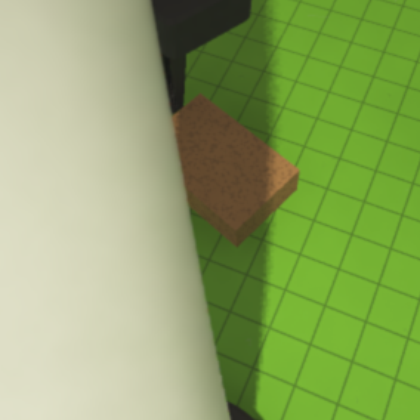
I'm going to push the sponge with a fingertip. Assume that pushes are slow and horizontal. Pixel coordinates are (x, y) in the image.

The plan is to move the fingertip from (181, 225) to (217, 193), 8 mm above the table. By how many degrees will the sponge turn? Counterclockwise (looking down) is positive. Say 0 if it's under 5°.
9
